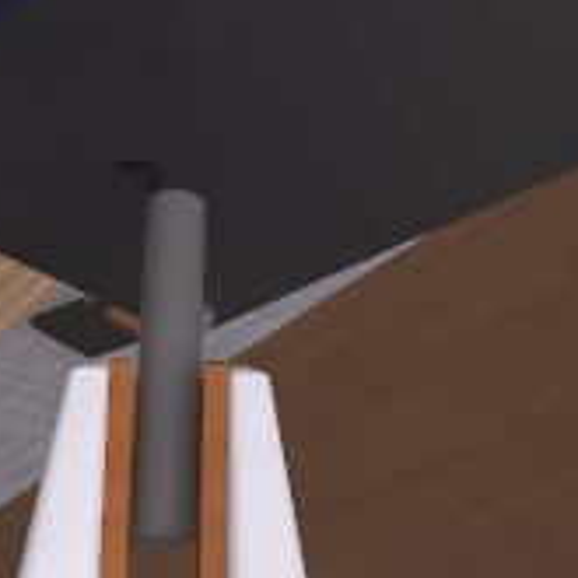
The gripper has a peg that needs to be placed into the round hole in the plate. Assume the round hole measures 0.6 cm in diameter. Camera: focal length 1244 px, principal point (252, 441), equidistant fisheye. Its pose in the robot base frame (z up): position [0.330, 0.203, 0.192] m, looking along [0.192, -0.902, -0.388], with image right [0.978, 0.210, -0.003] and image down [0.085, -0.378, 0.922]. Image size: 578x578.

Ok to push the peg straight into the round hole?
Not yet. Shift the peg 4.2 mm left and 7.9 mm away from the camera. Then push it straight in.
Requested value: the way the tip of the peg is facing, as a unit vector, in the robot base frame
[0.00, 0.00, -1.00]
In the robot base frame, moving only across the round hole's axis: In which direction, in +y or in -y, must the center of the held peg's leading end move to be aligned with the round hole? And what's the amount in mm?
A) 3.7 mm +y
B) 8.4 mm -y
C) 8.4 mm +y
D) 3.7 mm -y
B
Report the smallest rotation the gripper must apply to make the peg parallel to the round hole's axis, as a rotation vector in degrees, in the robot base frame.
[0, 0, 0]
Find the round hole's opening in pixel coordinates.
(134, 177)
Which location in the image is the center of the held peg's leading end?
(176, 199)
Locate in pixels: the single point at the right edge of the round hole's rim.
(163, 178)
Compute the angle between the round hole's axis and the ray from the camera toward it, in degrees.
55.2°
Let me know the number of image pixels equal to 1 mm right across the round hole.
9.6
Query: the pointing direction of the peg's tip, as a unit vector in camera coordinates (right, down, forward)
[0.00, -0.92, 0.39]
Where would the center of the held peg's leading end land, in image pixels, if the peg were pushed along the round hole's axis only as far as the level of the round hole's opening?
(178, 133)
